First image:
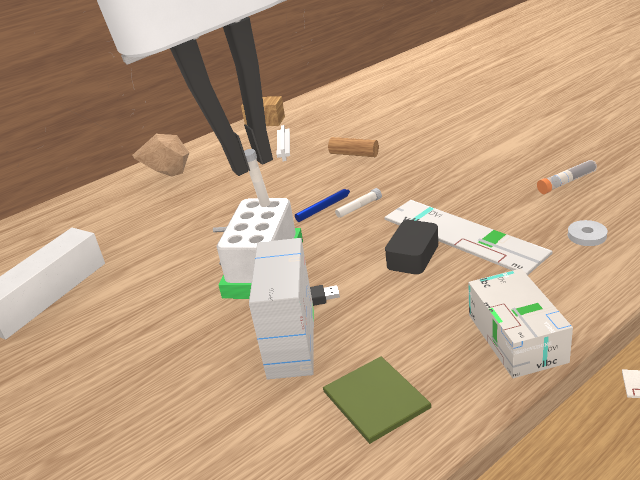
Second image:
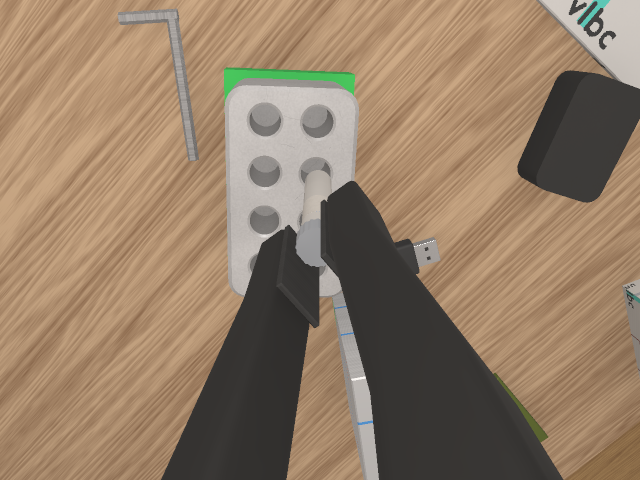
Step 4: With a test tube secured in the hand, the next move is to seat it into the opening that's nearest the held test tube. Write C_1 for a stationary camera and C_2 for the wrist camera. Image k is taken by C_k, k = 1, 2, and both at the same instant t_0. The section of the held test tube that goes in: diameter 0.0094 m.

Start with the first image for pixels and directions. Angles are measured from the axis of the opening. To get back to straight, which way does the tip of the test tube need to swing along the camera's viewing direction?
Toward the camera
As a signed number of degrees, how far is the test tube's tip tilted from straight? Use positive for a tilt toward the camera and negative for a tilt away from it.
-2°
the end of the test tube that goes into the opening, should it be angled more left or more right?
left
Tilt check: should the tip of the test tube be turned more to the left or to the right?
left
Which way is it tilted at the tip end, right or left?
right
